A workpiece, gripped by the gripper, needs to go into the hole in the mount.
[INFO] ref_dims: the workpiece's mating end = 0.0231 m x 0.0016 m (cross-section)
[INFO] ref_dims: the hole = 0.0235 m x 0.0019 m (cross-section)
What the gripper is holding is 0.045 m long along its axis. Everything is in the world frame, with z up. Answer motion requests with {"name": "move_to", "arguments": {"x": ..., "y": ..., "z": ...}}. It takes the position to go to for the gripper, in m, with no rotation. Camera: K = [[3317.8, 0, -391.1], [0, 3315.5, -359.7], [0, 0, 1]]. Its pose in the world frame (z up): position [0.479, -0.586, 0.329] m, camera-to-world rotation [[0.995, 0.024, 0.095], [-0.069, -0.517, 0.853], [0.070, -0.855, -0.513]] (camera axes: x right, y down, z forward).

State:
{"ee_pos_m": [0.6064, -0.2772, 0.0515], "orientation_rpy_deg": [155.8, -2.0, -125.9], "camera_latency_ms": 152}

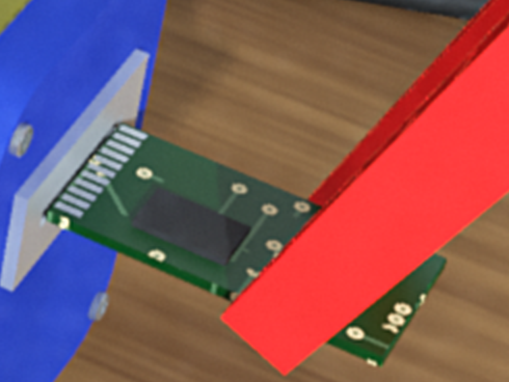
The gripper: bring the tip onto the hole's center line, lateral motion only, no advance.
{"name": "move_to", "arguments": {"x": 0.6064, "y": -0.2773, "z": 0.0515}}
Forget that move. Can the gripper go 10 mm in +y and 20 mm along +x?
{"name": "move_to", "arguments": {"x": 0.6264, "y": -0.2672, "z": 0.0515}}
